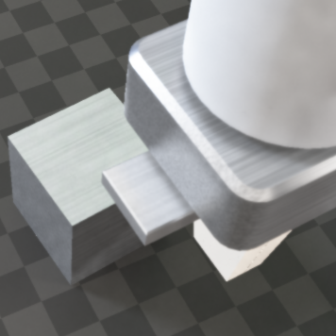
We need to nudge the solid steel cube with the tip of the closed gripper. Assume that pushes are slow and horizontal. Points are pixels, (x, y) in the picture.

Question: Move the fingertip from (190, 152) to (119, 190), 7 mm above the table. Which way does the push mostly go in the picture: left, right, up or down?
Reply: left

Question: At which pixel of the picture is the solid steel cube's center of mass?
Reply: (90, 187)

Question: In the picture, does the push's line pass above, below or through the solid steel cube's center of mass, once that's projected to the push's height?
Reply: Through it

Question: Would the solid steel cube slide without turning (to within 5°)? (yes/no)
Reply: yes
